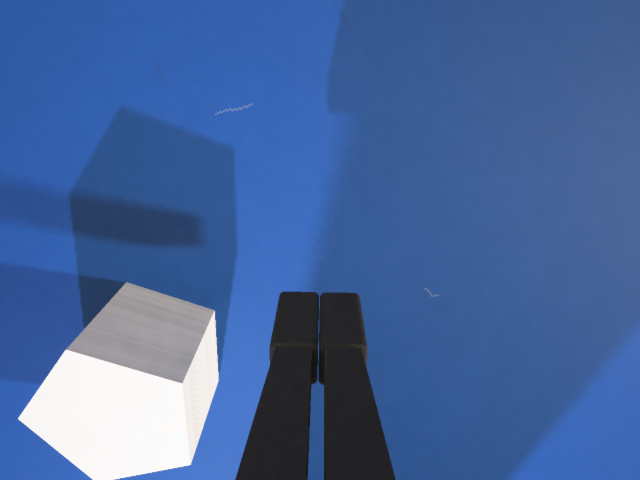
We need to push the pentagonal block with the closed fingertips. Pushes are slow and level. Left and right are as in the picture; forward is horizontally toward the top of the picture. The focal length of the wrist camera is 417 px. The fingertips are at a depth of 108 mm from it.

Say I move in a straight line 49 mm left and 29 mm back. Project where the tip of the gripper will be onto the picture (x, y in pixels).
(148, 394)

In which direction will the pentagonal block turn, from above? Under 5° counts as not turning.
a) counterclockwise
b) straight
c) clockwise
b
